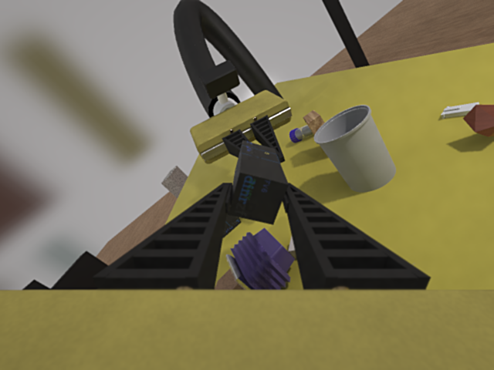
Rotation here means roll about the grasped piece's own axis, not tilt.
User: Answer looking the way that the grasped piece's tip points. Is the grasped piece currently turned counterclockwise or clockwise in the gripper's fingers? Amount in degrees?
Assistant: Clockwise, 16°
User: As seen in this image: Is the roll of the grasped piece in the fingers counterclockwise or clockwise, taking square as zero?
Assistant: Clockwise
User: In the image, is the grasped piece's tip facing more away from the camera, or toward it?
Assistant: Away
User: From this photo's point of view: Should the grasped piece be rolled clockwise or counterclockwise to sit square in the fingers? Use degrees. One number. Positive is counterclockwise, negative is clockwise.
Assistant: 16
